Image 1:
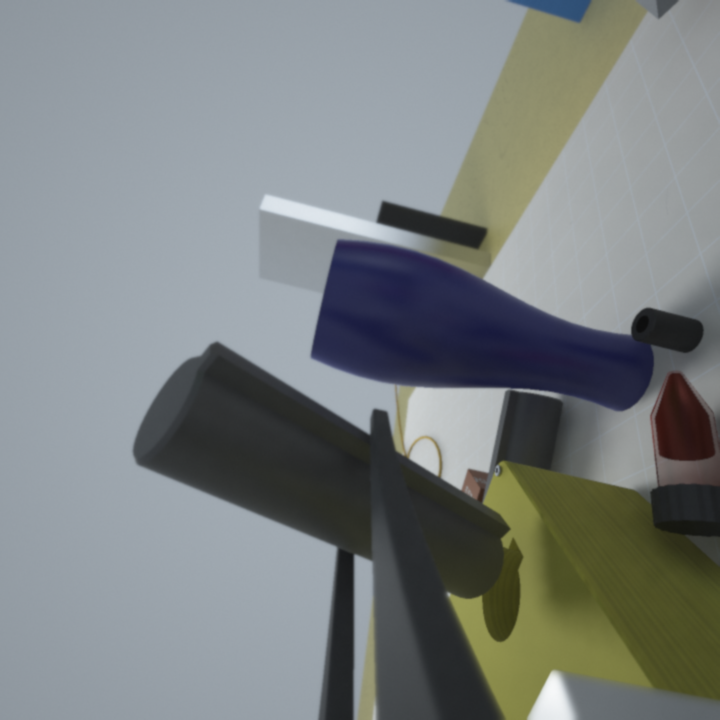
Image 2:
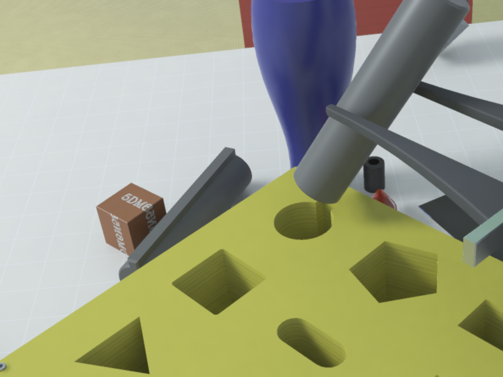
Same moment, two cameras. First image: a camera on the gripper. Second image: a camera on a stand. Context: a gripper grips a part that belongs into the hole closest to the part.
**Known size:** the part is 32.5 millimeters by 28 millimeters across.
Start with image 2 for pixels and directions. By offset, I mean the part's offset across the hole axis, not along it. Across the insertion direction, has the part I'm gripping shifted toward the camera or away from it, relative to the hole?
It has shifted away from the camera.
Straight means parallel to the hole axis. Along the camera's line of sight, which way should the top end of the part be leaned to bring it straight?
Toward the camera
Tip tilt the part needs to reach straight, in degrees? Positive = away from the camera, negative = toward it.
+3°
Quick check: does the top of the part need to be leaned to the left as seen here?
Yes.
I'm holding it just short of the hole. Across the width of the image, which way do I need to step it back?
To the left.
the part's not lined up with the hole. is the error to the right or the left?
to the right
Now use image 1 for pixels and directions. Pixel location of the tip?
(470, 557)
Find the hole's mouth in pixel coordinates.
(499, 592)
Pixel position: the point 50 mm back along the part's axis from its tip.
(375, 510)
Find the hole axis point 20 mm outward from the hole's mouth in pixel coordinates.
(447, 582)
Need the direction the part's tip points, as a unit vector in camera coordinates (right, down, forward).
[0.70, 0.49, 0.51]
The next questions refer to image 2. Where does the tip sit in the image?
(315, 187)
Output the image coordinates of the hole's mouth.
(303, 220)
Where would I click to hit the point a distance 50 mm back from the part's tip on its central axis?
(365, 112)
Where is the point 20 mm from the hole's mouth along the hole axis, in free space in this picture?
(300, 190)
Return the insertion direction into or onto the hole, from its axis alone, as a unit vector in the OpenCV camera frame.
[0.11, 0.80, 0.59]
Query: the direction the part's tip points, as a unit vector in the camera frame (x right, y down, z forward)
[-0.45, 0.74, 0.49]
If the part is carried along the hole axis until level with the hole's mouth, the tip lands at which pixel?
(317, 209)
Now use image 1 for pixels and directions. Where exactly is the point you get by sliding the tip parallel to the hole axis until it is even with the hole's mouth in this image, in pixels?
(509, 565)
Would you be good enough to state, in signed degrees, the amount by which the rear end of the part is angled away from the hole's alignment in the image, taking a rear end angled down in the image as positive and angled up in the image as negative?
-8°
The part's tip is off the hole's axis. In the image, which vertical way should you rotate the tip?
Up
